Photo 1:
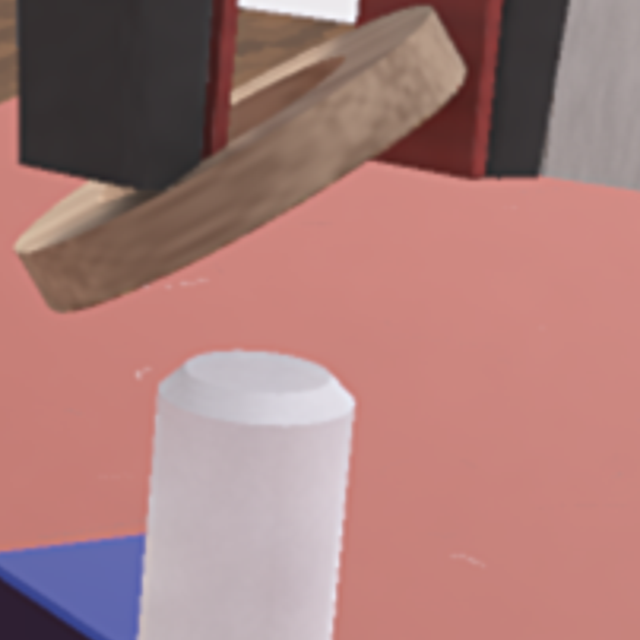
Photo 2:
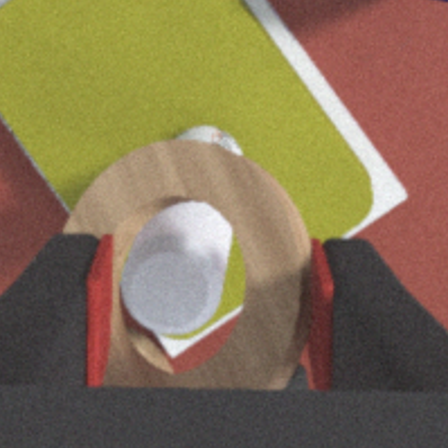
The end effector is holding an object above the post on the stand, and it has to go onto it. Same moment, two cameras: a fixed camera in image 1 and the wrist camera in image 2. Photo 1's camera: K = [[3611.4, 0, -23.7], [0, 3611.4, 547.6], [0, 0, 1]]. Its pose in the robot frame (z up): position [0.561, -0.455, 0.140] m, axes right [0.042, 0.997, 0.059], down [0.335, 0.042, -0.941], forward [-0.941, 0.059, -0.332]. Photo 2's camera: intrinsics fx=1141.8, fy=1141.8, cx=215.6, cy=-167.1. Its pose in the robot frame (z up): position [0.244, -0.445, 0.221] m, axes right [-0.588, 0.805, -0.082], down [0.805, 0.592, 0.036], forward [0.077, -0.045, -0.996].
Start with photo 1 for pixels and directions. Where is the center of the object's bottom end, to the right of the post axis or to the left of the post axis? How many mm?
left, 1 mm
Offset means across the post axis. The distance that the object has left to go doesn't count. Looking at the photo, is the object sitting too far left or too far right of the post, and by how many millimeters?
Too far left, 1 mm
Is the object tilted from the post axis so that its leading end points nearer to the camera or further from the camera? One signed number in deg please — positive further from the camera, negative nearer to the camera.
-4
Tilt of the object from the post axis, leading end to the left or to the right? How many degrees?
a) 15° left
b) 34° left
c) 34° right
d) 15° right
c
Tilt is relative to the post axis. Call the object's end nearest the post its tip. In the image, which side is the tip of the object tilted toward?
Right
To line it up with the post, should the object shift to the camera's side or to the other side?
the camera's side
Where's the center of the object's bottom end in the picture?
(256, 191)
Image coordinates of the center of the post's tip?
(258, 371)
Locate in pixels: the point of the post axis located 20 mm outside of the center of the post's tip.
(282, 101)
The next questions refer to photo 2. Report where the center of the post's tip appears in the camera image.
(169, 290)
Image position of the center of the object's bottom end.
(189, 285)
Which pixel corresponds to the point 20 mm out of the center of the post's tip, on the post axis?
(149, 361)
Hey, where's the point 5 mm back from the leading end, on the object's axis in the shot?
(170, 282)
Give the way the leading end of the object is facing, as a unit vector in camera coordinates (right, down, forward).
[0.43, 0.40, 0.81]
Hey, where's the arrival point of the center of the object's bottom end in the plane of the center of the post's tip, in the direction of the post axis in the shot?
(197, 249)
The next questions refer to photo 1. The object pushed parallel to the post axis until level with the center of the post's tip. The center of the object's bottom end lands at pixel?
(243, 344)
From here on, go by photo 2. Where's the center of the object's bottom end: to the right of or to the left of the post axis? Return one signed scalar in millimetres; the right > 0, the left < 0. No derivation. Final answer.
2
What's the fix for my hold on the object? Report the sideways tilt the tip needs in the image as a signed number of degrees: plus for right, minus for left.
-28°
